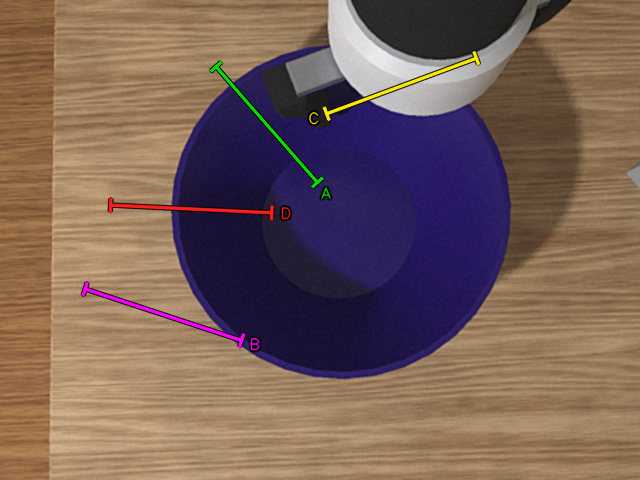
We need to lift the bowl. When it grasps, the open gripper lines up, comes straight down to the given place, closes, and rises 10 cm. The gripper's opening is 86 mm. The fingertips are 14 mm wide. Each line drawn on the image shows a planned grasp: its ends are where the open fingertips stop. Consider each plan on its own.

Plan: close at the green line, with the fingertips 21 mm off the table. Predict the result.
It swings in the fingers, since they grip too far from its center of mass.

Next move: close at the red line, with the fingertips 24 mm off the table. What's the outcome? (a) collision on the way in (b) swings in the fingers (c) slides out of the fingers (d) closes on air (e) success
b
